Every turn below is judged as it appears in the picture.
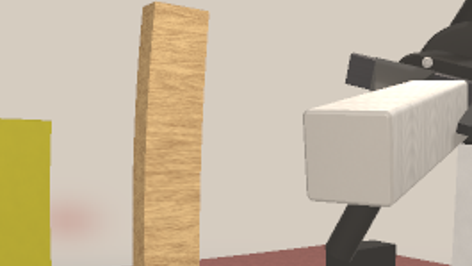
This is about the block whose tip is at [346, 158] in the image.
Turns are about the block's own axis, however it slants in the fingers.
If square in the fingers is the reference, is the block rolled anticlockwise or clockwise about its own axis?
Anticlockwise
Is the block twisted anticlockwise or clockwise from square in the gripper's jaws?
Anticlockwise
